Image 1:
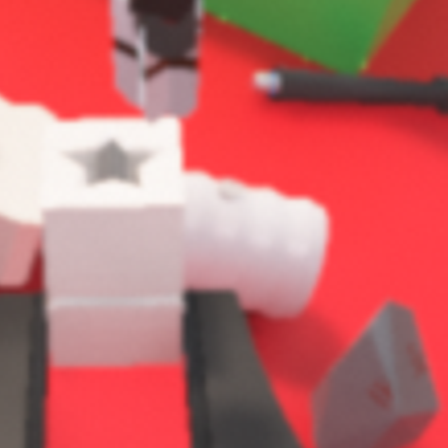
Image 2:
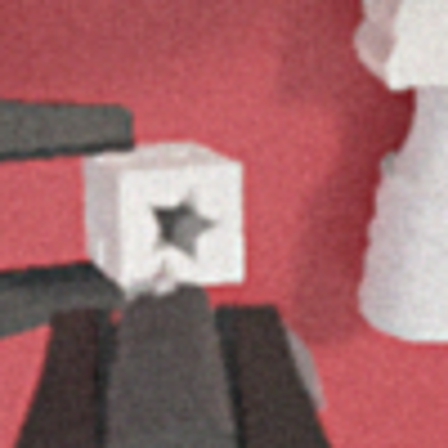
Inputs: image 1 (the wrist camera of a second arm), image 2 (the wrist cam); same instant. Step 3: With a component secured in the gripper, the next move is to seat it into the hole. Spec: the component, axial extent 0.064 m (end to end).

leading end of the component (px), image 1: (161, 104)
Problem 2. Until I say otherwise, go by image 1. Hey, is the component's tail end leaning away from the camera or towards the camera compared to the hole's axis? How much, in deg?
towards, 13.8°
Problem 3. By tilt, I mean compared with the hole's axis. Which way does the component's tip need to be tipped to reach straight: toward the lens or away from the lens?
Toward the lens, by 13.8°.
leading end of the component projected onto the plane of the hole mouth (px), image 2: (142, 269)
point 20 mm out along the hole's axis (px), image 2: (228, 258)
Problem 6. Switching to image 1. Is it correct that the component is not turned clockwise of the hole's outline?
Yes
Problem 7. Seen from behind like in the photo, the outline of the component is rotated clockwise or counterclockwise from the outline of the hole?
counterclockwise
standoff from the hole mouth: 10.4 mm
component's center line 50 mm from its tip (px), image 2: (168, 408)
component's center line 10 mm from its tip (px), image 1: (160, 30)
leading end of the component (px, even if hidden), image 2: (163, 287)
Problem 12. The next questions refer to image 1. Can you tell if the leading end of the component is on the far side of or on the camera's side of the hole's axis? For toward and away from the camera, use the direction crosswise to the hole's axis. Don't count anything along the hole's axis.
camera's side
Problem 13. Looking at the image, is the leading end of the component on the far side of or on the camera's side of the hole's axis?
camera's side
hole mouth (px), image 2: (181, 227)
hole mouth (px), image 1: (111, 161)
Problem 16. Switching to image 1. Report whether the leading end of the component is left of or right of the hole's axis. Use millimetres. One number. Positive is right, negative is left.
5.0
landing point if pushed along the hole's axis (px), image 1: (160, 189)
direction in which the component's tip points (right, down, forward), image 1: [0.07, 0.56, 0.83]
